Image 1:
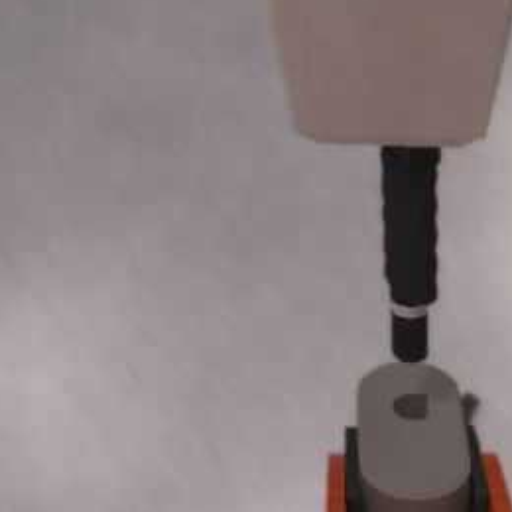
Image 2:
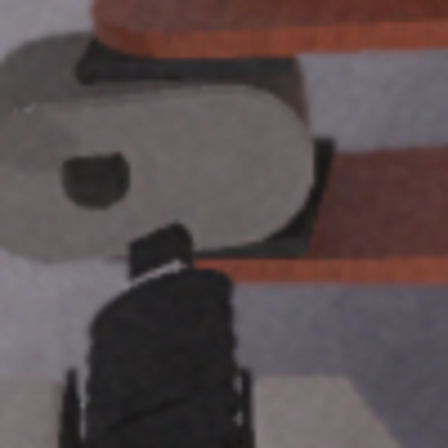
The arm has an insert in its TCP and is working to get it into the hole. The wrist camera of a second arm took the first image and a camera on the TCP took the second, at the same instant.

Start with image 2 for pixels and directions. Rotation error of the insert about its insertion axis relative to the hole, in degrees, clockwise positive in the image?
-19

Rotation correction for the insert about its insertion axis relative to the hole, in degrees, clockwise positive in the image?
+19

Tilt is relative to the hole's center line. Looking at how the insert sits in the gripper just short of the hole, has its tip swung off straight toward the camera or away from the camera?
Its tip has swung 2° toward the camera.

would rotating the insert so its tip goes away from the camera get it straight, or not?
yes

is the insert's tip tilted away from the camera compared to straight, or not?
no

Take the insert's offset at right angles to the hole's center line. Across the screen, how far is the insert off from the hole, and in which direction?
5.1 mm to the right

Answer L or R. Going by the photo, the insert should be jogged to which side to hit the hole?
L

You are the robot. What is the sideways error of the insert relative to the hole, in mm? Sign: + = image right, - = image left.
+5.1 mm
